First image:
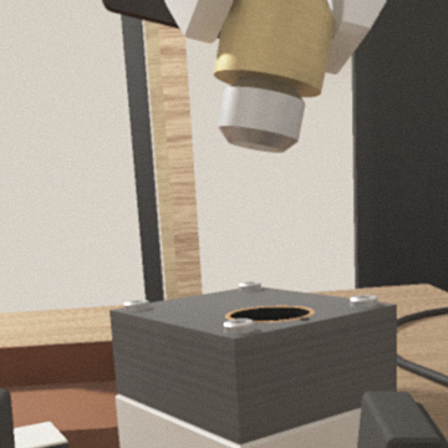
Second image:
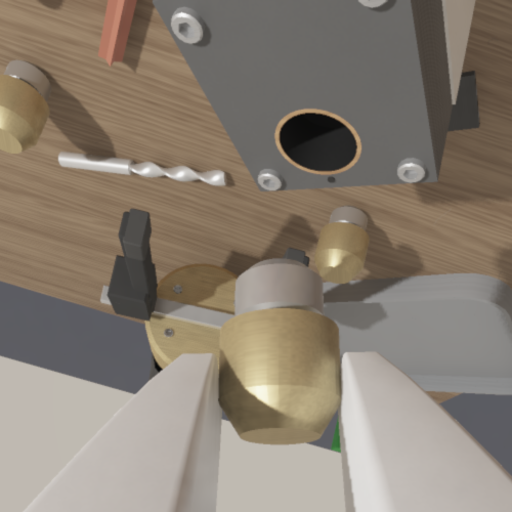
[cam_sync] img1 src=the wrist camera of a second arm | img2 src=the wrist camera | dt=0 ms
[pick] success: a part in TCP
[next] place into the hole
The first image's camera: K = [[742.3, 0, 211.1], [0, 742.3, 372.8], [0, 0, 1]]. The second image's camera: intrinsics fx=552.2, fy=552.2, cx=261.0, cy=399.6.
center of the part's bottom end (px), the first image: (255, 147)
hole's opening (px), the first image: (269, 313)
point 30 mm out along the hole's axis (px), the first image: (264, 185)
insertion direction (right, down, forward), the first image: [0.06, 0.97, 0.25]
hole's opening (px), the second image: (317, 144)
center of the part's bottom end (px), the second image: (278, 274)
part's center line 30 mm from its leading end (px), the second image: (279, 407)
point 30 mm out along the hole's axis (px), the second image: (288, 250)
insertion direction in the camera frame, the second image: [0.25, -0.93, 0.26]
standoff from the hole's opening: 39 mm
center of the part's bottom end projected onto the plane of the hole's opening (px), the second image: (317, 131)
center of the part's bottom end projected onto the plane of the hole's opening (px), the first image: (263, 311)
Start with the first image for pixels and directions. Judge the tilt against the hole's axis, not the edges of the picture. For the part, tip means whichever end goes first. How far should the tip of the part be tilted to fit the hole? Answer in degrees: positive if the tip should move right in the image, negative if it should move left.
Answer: +13.4°
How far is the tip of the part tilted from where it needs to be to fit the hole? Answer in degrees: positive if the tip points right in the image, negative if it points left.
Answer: -13.4°
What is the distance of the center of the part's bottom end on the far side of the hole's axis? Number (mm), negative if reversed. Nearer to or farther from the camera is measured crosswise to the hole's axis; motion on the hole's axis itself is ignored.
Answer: 4
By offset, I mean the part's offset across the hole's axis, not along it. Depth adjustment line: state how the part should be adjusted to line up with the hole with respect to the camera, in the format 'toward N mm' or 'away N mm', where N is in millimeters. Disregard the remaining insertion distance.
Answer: toward 4 mm
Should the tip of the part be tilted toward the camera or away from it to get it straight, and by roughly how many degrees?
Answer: Away from the camera, 4.2°
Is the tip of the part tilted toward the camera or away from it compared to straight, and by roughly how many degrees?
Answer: Toward the camera, 4.2°
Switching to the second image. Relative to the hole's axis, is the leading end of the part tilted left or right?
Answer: left
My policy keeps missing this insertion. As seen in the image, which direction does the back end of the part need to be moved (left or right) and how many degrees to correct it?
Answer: Left, 13.9 degrees
